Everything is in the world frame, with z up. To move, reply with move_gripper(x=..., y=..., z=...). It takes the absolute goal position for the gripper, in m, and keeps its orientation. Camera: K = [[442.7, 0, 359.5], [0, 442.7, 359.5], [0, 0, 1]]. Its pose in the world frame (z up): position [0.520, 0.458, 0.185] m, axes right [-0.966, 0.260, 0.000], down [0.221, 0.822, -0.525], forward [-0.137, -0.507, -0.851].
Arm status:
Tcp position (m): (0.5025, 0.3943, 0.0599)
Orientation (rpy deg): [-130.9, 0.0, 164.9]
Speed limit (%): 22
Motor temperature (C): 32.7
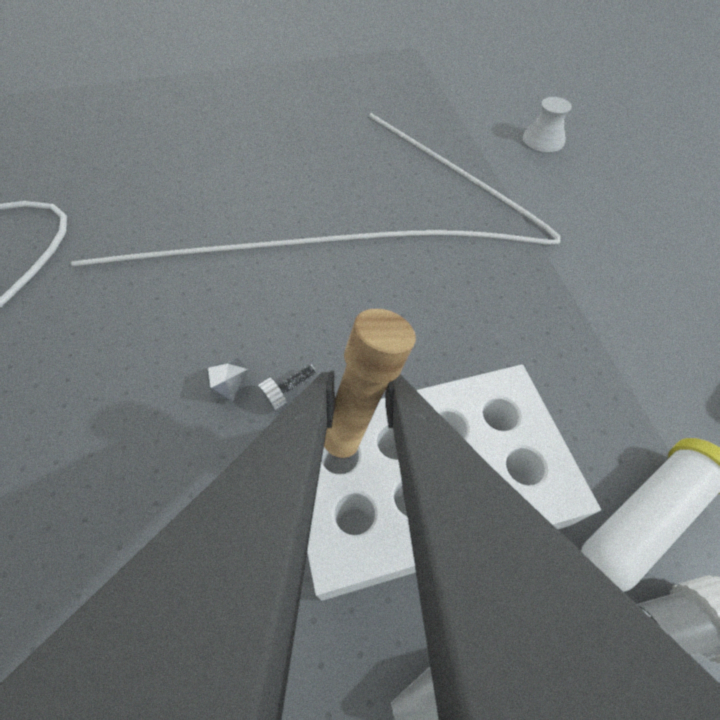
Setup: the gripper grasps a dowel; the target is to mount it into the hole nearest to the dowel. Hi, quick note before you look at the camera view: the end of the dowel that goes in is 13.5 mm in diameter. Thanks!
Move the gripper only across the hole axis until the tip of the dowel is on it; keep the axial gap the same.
move_gripper(x=0.5029, y=0.3951, z=0.0599)

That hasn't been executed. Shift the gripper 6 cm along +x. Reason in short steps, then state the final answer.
Now at (0.5025, 0.3943, 0.0599)
Move by (0.0600, 0.0000, 0.0000)
x: 0.5025 + 0.0600 = 0.5625
y: 0.3943 + 0.0000 = 0.3943
z: 0.0599 + 0.0000 = 0.0599
Answer: move_gripper(x=0.5625, y=0.3943, z=0.0599)

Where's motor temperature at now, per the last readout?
32.7 C
